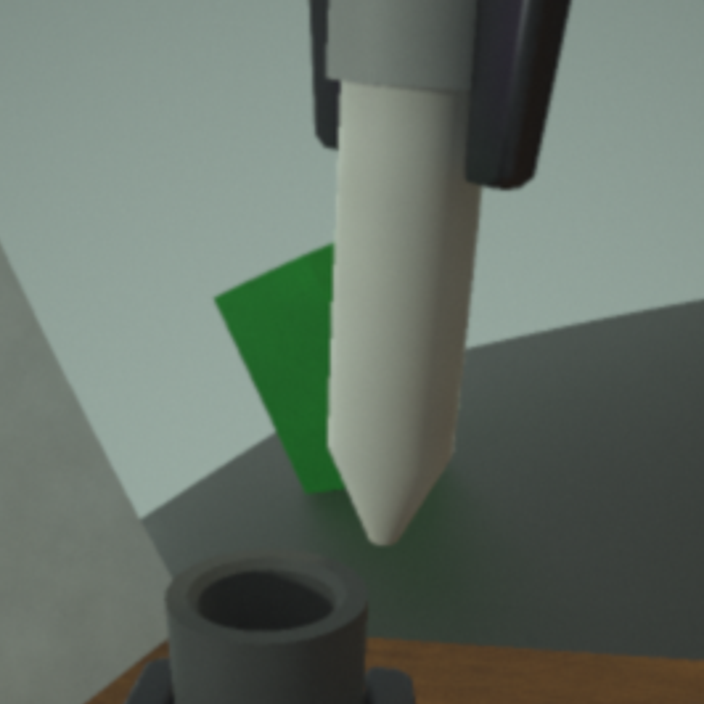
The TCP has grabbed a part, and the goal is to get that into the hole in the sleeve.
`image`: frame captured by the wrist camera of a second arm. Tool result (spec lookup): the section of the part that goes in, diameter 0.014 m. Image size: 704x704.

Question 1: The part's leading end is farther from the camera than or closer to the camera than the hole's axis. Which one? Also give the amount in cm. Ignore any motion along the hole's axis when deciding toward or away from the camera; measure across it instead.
0.9 cm farther
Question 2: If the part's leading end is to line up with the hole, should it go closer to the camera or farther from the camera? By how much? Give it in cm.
0.9 cm closer
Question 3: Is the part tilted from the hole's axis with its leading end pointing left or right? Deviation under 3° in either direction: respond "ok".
ok
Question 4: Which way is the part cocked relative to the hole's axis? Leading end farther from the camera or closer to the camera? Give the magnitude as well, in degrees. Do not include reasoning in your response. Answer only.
11° farther
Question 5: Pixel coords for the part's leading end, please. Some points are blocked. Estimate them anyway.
[383, 537]
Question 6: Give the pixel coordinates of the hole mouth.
[266, 591]
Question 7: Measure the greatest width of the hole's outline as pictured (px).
139
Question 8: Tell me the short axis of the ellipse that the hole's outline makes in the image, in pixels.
64
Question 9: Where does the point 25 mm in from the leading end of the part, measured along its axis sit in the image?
[398, 340]
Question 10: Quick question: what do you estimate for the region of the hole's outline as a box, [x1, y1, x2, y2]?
[196, 561, 336, 626]
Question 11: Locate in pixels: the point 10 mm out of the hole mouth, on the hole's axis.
[264, 507]
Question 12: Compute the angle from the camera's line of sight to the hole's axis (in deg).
63
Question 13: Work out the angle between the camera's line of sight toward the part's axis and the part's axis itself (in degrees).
56
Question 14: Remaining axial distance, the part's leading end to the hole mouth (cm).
0.3 cm
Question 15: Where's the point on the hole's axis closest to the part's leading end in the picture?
[265, 570]
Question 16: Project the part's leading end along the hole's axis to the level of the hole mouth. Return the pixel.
[382, 557]
